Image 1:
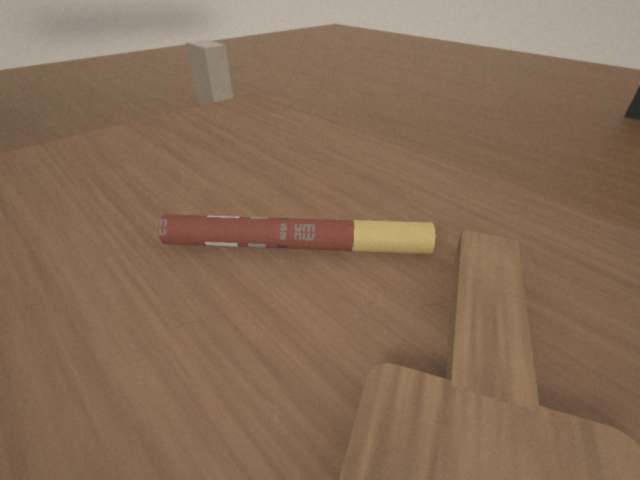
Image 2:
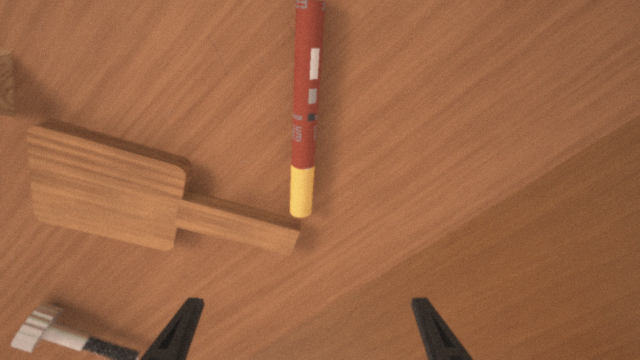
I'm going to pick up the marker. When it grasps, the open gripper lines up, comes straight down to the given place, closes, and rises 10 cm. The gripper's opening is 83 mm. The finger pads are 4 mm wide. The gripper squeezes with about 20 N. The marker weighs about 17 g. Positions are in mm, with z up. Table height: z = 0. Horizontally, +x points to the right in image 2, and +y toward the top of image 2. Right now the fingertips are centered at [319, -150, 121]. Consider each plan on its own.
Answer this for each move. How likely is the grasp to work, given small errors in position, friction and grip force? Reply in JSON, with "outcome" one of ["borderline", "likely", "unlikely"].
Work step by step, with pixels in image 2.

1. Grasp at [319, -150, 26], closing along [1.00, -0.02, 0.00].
Open fingertips: [245, 181] and [373, 182]
Their height above the table: 26 mm
Way in: clear.
Between the pads: nothing. They close 10 mm short of it.
Answer: {"outcome": "unlikely"}

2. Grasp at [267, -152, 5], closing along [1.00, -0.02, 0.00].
Open fingertips: [176, 170] and [294, 171]
Their height above the table: 5 mm
Way in: a finger hits the marker at [302, 181].
Answer: {"outcome": "unlikely"}
